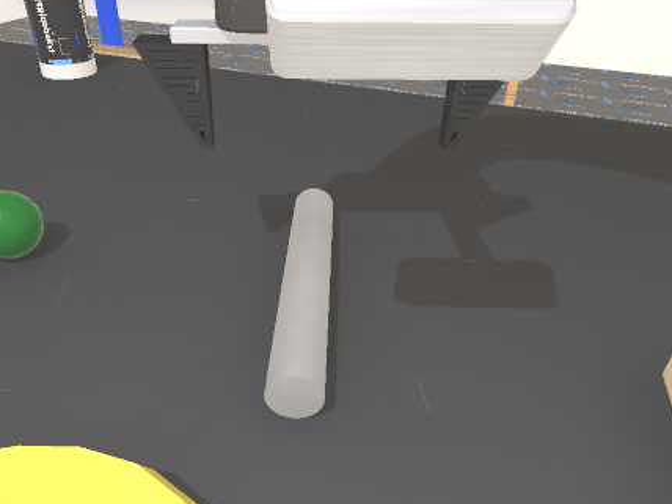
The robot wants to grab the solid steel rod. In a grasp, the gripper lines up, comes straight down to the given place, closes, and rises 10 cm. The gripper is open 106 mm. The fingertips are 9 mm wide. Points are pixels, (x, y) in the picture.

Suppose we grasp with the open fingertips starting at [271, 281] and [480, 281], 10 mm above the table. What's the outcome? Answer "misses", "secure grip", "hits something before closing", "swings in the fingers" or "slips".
secure grip
